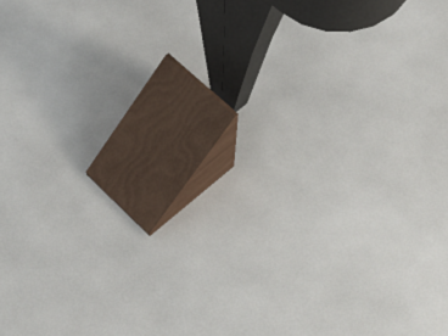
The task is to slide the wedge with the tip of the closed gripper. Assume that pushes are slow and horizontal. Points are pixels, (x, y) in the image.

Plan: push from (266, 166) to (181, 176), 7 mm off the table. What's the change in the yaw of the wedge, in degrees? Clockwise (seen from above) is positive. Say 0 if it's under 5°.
29
